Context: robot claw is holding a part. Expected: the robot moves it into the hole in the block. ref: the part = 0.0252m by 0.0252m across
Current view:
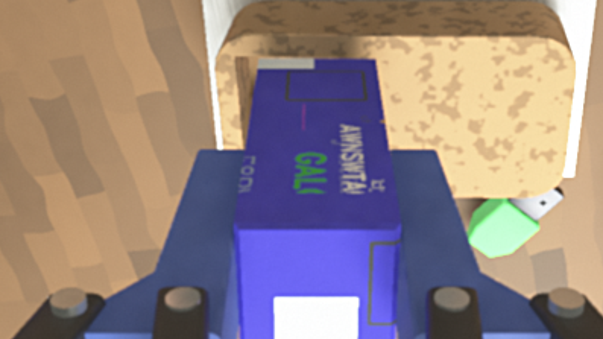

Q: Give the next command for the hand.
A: Swing the part's back end 5° left and 4° farther from the camera, pivoting on its tip. Shift the part 5 mm left and 5 mm farther from the camera. Then push it straight in.
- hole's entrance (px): (294,108)
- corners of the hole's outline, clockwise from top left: (234,56), (349,57), (351,157), (243,155)
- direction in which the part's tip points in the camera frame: [0.00, -0.46, 0.89]
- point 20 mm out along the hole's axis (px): (283,152)
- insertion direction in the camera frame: [0.10, -0.50, 0.86]
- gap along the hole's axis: 6 mm
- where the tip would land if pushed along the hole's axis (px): (320,96)
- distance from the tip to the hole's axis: 7 mm
